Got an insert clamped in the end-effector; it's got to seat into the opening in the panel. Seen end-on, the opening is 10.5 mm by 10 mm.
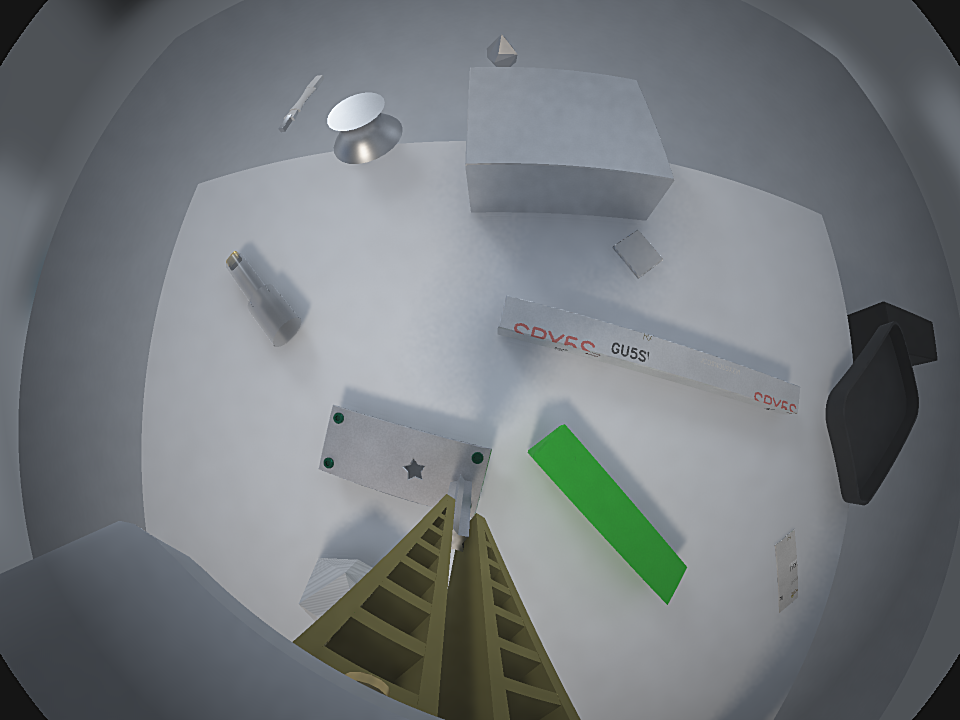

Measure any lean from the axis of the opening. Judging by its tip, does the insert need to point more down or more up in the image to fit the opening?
down

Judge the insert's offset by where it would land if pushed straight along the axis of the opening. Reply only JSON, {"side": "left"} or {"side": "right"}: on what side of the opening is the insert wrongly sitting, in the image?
{"side": "right"}

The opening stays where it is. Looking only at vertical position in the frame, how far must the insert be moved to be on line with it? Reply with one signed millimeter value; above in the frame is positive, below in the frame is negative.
+6 mm

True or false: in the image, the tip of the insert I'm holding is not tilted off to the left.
False
